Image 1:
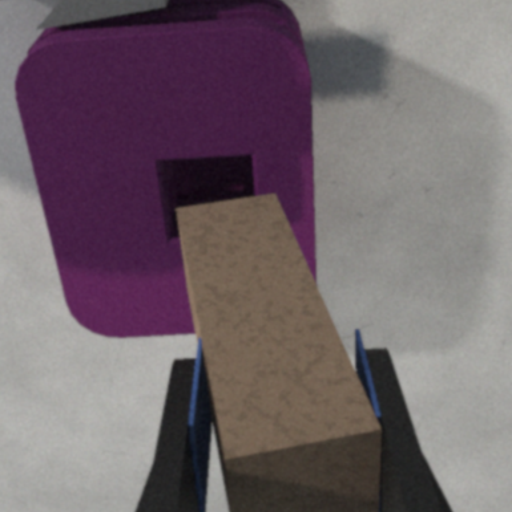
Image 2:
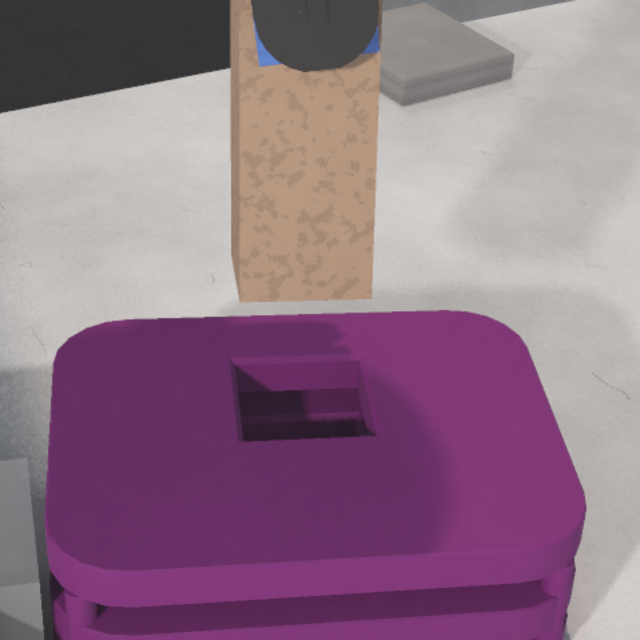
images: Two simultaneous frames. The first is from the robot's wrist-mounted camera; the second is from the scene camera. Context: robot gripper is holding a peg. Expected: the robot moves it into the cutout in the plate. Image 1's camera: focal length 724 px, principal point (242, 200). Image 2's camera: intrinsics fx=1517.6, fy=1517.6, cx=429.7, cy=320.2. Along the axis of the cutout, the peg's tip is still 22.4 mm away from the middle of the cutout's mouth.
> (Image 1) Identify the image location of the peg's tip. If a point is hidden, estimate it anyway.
(230, 242)
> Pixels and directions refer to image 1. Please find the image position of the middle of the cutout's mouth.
(209, 200)
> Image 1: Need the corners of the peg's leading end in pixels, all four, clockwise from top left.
(176, 208), (275, 193), (279, 273), (187, 289)
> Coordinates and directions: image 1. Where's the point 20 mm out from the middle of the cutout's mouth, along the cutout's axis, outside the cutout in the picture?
(206, 241)
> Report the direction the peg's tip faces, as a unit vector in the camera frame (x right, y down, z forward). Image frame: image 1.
[-0.17, -0.48, 0.86]
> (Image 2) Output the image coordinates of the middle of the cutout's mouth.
(303, 395)
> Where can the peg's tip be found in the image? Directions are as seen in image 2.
(299, 276)
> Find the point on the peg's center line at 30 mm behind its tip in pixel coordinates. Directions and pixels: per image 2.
(301, 114)
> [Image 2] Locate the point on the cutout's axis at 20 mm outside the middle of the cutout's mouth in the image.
(307, 304)
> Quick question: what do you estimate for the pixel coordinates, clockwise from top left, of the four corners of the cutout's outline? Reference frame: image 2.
(234, 360), (359, 356), (377, 432), (243, 438)
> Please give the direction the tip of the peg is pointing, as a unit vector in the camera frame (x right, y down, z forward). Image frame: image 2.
[-0.05, 0.92, 0.40]
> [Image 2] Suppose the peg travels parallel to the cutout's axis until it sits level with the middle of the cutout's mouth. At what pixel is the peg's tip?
(295, 377)
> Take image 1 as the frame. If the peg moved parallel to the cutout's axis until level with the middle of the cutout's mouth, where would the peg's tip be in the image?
(231, 195)
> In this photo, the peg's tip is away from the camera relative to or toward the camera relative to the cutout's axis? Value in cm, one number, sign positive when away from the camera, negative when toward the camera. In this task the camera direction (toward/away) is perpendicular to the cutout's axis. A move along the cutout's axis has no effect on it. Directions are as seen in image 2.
0.6
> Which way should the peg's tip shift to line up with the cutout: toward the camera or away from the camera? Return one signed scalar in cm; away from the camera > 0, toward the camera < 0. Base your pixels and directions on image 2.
-0.6
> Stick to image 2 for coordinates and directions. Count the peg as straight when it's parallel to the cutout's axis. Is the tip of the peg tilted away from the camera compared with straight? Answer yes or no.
no
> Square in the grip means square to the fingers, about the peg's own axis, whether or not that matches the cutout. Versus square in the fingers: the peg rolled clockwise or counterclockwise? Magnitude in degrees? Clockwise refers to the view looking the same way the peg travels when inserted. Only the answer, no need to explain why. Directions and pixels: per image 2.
0°
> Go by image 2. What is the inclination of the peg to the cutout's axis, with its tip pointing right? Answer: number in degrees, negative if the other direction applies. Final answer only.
1
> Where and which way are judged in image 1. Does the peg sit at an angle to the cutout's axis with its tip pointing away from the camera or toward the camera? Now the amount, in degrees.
Away, 1°
